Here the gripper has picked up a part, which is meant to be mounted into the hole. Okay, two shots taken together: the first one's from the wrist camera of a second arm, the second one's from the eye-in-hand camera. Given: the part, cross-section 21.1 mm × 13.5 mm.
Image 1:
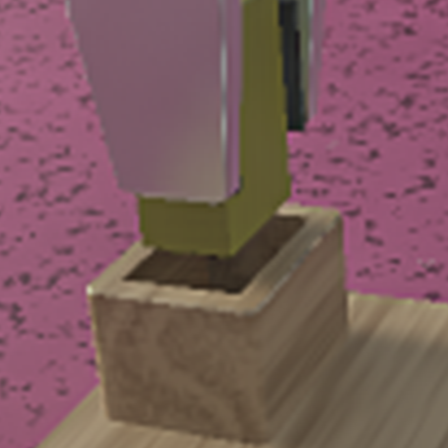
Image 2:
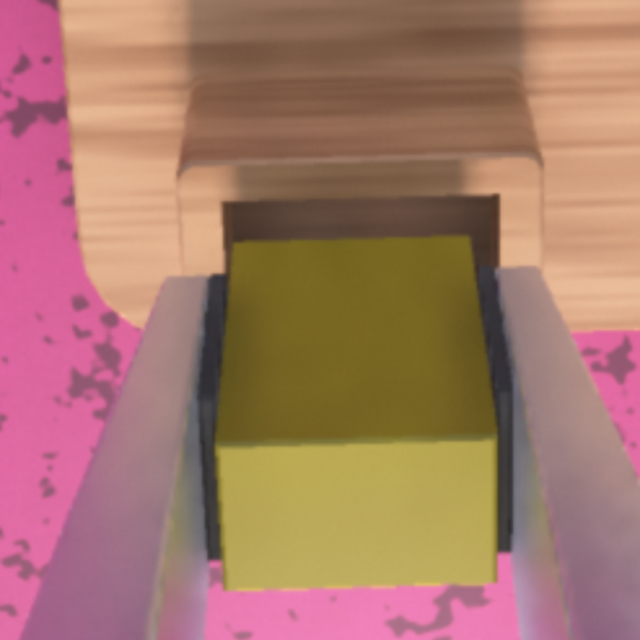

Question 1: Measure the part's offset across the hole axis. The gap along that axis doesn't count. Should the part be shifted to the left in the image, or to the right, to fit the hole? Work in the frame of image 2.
It should be shifted to the right.
